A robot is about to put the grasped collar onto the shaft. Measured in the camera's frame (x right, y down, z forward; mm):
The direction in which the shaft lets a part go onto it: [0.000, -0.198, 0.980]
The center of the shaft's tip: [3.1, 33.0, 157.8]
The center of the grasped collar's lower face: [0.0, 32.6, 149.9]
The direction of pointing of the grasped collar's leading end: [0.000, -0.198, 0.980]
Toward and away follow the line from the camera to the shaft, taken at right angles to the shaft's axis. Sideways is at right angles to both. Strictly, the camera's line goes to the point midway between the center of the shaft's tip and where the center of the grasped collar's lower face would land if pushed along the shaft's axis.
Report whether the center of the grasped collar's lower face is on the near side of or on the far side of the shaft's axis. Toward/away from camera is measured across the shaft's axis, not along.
Near side

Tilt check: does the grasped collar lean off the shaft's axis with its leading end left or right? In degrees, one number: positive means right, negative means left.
0

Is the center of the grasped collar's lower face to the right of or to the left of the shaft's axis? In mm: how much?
3 mm left
